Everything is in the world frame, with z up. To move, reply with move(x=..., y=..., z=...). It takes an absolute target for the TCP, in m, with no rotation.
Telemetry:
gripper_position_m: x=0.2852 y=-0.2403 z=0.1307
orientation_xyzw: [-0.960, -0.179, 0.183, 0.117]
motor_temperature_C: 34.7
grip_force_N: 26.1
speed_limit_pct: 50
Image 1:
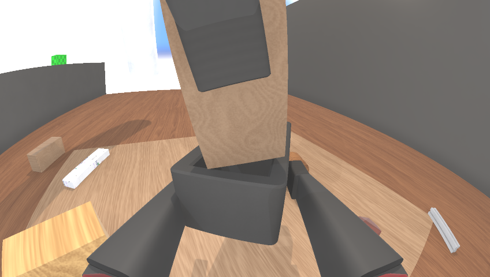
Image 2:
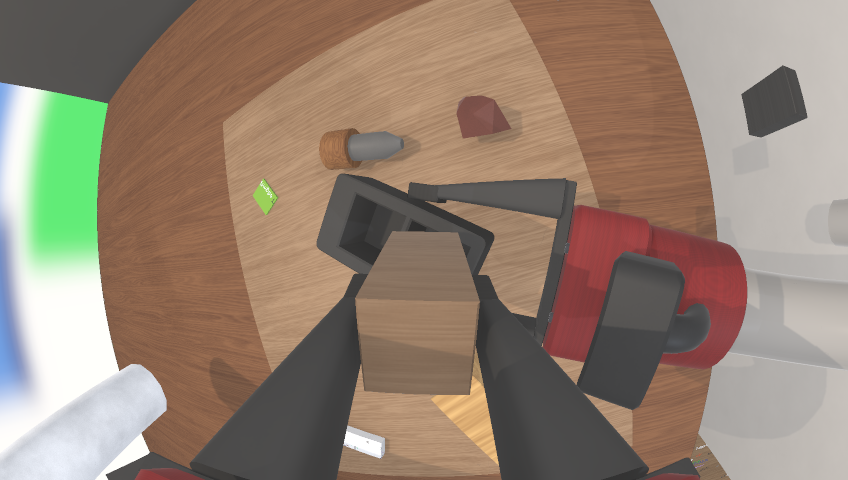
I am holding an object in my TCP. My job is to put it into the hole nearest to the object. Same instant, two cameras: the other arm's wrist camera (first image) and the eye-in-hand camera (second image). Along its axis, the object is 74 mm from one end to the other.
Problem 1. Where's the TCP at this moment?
x=0.2852 y=-0.2403 z=0.1307
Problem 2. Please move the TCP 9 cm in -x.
move(x=0.1952, y=-0.2403, z=0.1307)
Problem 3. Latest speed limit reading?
50%
